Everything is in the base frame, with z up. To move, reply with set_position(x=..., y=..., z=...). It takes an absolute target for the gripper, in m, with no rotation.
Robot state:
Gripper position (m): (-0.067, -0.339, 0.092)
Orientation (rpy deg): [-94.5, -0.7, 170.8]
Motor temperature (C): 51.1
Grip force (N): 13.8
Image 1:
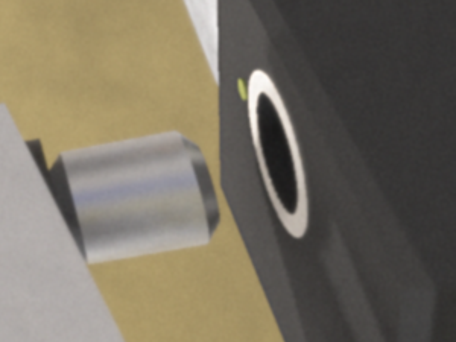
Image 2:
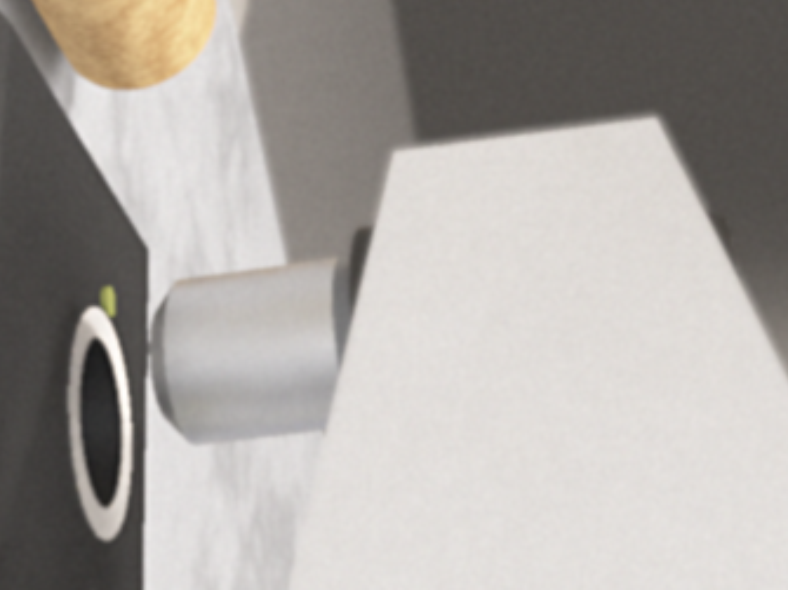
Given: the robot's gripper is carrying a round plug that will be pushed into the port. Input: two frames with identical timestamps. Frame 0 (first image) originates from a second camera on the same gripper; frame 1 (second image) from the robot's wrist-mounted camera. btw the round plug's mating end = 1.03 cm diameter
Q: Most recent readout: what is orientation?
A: [-94.5, -0.7, 170.8]
